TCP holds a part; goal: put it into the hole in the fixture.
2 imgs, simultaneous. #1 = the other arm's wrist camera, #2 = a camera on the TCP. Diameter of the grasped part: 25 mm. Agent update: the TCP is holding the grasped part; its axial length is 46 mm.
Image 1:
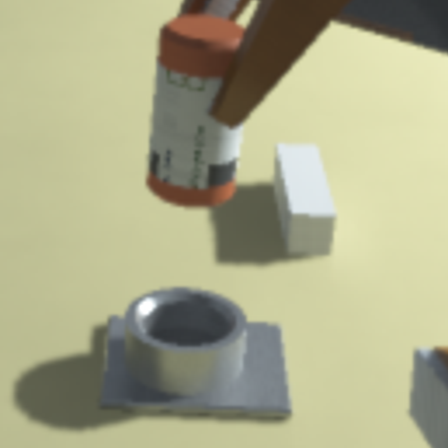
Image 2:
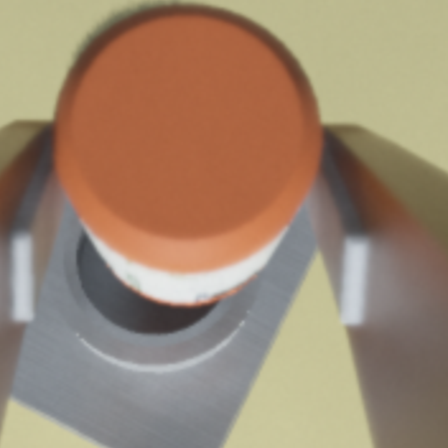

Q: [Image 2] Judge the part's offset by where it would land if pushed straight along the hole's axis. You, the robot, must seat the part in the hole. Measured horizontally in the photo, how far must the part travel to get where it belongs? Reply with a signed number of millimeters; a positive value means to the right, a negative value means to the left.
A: -5 mm
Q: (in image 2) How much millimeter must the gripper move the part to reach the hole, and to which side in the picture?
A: 5 mm to the left
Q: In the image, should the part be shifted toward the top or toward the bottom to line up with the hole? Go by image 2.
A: Toward the top
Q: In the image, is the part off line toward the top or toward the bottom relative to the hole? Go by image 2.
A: Toward the bottom
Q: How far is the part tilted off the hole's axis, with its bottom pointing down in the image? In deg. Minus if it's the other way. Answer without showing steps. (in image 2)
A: -3
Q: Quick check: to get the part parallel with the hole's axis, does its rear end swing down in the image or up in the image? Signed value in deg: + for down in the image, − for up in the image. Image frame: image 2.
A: -3
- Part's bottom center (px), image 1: (189, 192)
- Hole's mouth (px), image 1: (185, 318)
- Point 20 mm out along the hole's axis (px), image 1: (189, 259)
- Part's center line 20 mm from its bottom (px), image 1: (196, 124)
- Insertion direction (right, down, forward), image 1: [-0.04, 0.82, 0.57]
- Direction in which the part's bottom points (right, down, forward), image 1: [-0.09, 0.82, 0.56]
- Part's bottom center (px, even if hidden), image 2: (186, 211)
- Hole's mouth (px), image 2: (154, 254)
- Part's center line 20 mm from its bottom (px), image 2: (186, 182)
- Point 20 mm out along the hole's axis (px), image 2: (152, 230)
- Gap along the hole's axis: 39 mm
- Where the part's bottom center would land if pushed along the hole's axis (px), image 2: (183, 261)
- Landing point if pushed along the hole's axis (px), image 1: (182, 309)
